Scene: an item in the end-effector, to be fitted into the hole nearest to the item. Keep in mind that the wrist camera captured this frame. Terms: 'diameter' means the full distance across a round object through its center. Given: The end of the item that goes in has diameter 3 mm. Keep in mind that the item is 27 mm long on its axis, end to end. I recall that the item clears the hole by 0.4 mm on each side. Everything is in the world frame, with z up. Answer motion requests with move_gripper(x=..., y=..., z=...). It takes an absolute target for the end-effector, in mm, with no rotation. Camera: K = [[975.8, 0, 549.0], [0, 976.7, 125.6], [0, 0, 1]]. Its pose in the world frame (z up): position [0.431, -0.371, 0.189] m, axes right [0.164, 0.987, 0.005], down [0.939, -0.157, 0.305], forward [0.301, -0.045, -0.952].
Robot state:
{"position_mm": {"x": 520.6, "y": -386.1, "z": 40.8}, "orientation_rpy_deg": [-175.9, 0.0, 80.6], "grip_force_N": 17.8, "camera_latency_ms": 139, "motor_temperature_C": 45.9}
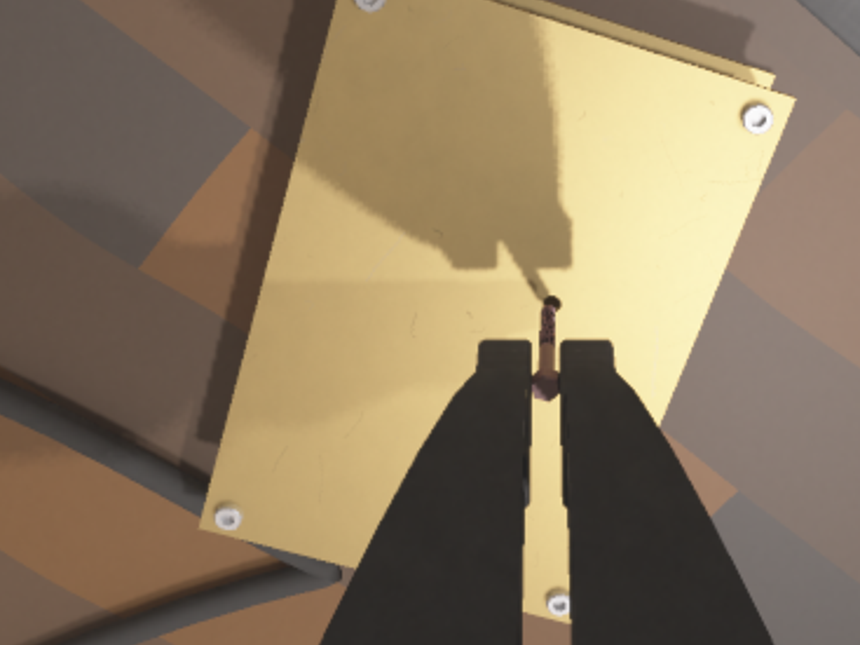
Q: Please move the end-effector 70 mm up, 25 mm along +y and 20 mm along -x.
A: move_gripper(x=500.6, y=-361.1, z=110.8)
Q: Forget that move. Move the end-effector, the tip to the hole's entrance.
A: move_gripper(x=521.0, y=-385.3, z=37.5)
